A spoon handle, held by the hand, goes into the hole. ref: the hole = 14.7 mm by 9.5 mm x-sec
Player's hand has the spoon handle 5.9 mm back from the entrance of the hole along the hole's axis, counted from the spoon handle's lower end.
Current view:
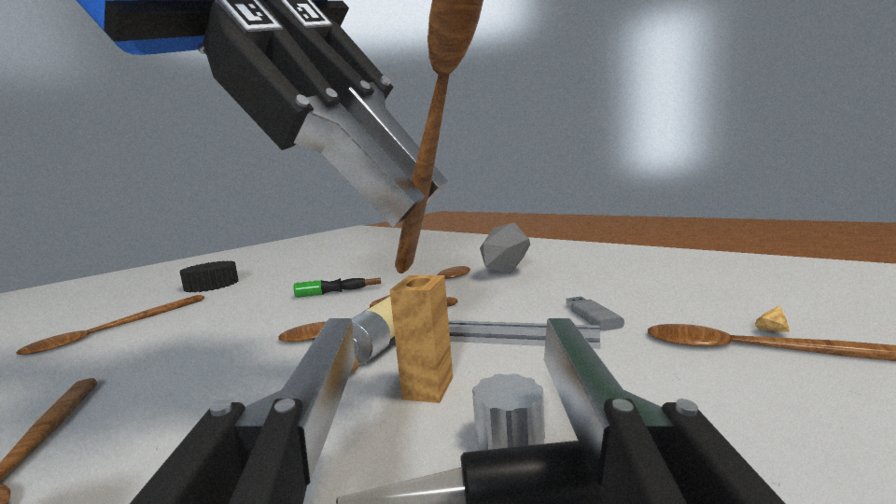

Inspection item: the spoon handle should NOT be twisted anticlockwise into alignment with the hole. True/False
False
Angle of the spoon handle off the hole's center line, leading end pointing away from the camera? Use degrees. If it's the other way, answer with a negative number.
28
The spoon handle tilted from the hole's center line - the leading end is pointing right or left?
left
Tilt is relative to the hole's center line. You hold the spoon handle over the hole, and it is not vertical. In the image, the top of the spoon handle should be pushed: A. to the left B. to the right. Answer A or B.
A
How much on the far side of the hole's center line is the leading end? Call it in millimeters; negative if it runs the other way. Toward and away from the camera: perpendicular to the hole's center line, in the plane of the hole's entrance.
3.7
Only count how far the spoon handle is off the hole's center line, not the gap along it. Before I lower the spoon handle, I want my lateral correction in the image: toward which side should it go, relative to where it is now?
The right.
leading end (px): [402, 269]
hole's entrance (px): [418, 282]
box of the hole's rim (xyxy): [406, 278, 430, 286]
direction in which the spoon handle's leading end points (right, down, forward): [-0.21, 0.77, 0.60]
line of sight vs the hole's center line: 75 degrees
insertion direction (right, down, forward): [0.08, 0.97, 0.21]
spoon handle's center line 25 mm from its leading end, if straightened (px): [397, 217]
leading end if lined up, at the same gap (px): [417, 270]
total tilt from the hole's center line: 31 degrees
